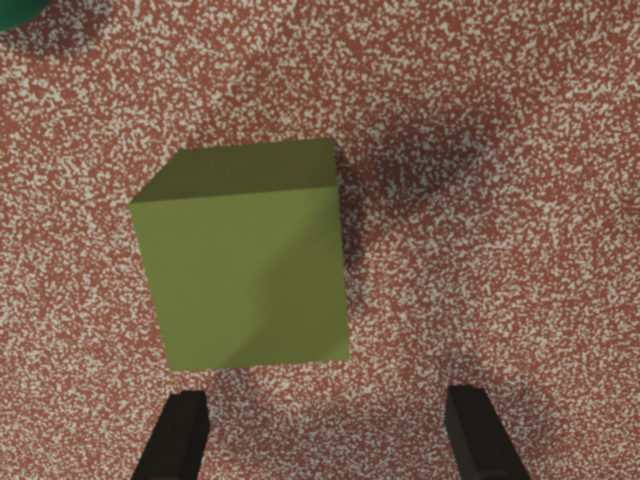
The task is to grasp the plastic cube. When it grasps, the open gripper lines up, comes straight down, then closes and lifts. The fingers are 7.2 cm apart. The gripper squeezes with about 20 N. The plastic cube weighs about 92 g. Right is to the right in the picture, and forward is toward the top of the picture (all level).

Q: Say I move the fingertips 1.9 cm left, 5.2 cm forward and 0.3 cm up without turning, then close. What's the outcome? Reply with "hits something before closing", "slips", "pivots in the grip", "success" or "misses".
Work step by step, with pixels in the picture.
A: Open fingertips: (115, 260) and (395, 254)
Their height above the table: 3.6 cm
Way in: clear.
The fingers overlap it by 1.1 cm from their tips.
Width at the pads: 4.6 cm
Once gripped, the pads press on it head-on.
Weight: about 92 g
Center of mass: (257, 245), 0.2 cm horizontally from the middle of where it's gripped
The pads can hold that.
Answer: success
